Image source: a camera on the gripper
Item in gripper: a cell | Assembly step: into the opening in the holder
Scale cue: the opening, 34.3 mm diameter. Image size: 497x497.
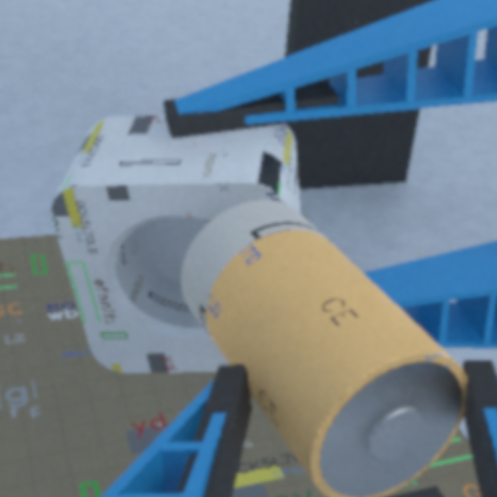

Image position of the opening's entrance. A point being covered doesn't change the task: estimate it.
[185, 280]
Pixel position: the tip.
[249, 265]
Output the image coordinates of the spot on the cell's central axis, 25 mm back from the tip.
[300, 323]
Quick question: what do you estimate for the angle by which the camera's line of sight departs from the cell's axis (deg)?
39 degrees
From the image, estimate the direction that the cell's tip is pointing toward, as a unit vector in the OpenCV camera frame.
[-0.51, -0.49, 0.70]
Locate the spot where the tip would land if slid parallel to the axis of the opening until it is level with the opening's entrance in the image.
[253, 243]
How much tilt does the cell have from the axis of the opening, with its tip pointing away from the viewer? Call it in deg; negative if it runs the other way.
12
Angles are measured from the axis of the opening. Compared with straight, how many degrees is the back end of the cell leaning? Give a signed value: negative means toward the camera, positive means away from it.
-12°
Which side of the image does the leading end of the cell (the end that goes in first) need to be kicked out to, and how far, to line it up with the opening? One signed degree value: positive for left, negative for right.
-28°
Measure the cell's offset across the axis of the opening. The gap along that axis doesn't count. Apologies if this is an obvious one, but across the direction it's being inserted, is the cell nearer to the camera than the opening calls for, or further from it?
nearer
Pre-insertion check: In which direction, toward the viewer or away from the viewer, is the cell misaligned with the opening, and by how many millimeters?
Toward the viewer, 15.0 mm
